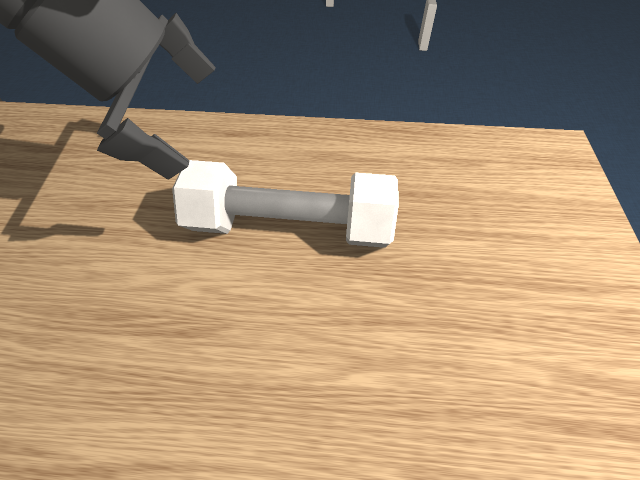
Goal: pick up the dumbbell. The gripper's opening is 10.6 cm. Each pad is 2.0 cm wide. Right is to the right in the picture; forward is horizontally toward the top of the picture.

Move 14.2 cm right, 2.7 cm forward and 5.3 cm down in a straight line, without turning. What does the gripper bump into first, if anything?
The dumbbell
